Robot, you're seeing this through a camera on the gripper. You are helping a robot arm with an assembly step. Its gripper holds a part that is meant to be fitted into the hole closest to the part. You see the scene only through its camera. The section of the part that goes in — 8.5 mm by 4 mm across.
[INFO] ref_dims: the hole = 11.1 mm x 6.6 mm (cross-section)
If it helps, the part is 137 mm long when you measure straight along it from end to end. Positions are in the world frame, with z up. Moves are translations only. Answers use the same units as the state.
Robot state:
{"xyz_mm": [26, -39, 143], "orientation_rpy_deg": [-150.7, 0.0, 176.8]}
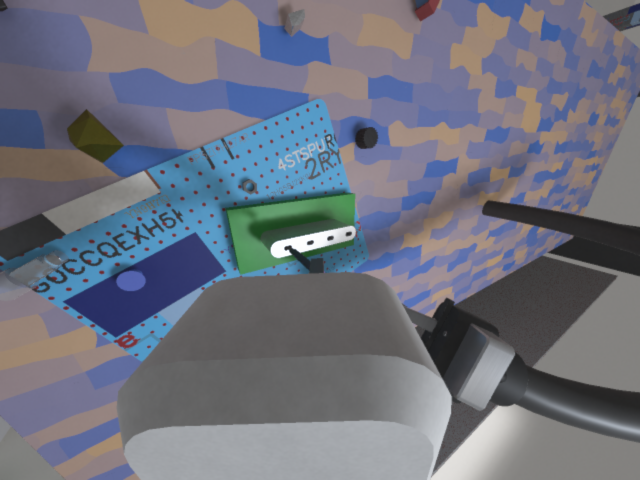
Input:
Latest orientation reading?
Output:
[-150.7, 0.0, 176.8]
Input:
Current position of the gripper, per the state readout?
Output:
[26, -39, 143]
